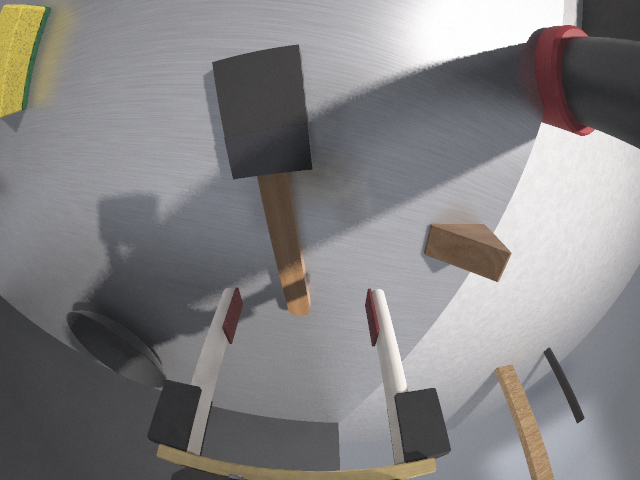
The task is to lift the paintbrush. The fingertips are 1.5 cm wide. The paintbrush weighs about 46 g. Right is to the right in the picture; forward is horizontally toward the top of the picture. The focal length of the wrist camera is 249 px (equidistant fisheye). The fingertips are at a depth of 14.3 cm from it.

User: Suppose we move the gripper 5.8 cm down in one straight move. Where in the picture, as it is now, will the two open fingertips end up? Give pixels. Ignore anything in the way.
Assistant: [259, 243] and [355, 243]

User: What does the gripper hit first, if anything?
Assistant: The table

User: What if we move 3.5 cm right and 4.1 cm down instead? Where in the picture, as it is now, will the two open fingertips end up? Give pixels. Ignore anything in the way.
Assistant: [302, 256] and [404, 256]

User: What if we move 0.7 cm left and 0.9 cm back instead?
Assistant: [233, 304] and [352, 306]

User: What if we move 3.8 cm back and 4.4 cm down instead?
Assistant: [262, 289] and [353, 290]

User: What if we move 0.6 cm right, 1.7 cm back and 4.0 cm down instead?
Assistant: [265, 274] and [363, 274]

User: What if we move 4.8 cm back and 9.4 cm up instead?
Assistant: [233, 467] and [371, 472]

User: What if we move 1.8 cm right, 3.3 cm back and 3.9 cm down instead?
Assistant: [282, 290] and [376, 289]
